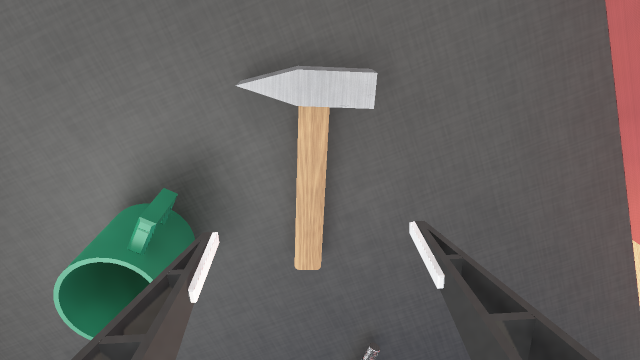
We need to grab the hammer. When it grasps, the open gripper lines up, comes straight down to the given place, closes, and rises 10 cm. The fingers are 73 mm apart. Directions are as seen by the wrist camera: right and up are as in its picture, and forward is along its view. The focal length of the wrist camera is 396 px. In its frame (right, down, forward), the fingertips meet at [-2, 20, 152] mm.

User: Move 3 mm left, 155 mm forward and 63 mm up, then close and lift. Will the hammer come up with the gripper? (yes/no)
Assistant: yes
